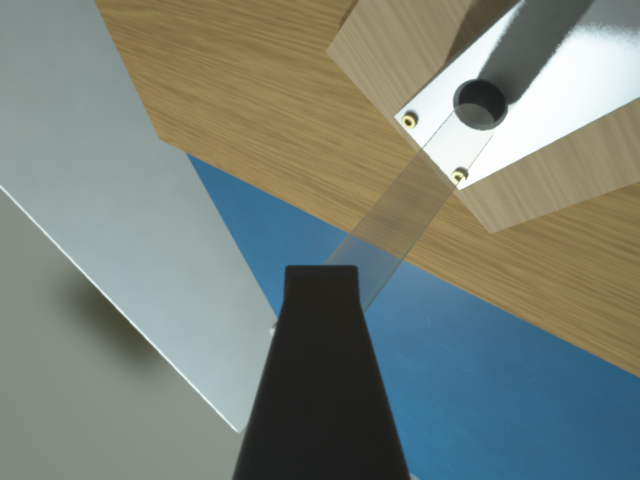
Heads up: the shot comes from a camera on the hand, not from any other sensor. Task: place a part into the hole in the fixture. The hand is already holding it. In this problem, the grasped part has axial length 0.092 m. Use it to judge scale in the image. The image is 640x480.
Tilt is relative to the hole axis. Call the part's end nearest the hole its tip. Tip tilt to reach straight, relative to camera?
2.1° away from the camera.

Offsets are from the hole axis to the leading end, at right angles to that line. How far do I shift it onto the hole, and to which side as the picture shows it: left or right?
2.0 mm to the left

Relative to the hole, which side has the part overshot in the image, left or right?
Right
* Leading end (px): (473, 123)
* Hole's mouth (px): (479, 105)
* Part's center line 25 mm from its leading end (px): (436, 170)
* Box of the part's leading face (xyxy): [453, 103, 494, 140]
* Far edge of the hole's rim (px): (466, 121)
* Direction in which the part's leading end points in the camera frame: [0.59, -0.68, 0.43]

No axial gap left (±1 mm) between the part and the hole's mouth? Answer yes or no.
No
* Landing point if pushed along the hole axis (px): (483, 109)
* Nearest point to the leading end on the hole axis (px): (468, 118)
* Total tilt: 2.2 degrees
